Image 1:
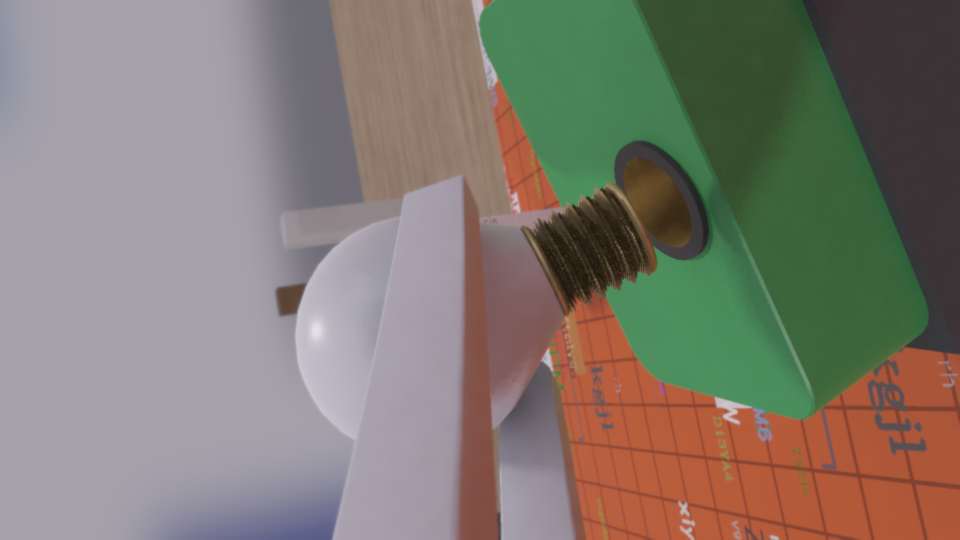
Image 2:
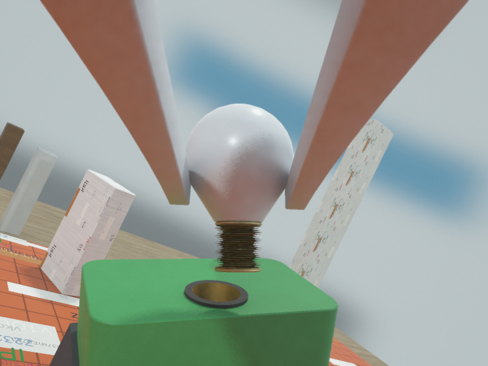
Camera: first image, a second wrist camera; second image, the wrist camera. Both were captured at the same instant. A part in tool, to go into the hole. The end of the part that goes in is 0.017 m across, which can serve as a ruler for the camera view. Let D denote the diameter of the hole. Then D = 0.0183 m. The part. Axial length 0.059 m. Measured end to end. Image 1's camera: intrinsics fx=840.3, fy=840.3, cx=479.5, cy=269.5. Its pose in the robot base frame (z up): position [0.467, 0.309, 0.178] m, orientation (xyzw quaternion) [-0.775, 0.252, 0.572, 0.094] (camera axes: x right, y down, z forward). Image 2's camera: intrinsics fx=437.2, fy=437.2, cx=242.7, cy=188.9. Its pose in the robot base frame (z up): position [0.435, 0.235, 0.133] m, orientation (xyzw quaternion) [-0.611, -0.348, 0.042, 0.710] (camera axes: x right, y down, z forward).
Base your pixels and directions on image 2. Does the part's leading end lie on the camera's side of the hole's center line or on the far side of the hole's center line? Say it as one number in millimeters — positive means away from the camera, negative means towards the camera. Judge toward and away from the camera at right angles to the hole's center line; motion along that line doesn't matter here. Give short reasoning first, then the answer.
Image 2: leading end at (237, 271), hole at (216, 291)
Image 1: leading end at (634, 225), hole at (656, 203)
Let g be the gap along the axis, d the offset away from image 2's camera, and s the offset to the right in image 2
s ≈ 6.6 mm
In image 2 it looks 7.6 mm out along the axis: 0.93 g + 0.37 d - 0.01 s = 7.6
In image 1 it looks 1.3 mm across the axis (down is positive): -0.6 d - 0.8 s = 1.3
Solving: g = 12.6 mm, d = -11.0 mm
Final answer: -11.0
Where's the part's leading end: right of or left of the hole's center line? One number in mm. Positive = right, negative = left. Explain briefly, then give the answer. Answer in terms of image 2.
Leading end at (237, 271), hole at (216, 291)
Gap along the axis ≈ 12.6 mm
Pushed straight in, it lands at (233, 305)
Its miss has a component of 18.3 px right
Scale that way ≈ 2.76 px/mm
Offset = 18.3 / 2.76 = 6.6 mm
Final answer: 6.6
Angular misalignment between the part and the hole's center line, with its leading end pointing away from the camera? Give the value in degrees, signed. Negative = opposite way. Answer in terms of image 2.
-16
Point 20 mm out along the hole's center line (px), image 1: (568, 256)
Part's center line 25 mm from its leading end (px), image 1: (496, 294)
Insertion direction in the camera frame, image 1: [0.83, -0.49, 0.28]
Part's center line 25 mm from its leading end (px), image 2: (238, 199)
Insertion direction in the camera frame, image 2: [-0.12, 0.98, 0.14]
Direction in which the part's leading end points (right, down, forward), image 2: [-0.01, 0.99, -0.14]
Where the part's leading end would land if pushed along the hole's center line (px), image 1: (692, 189)
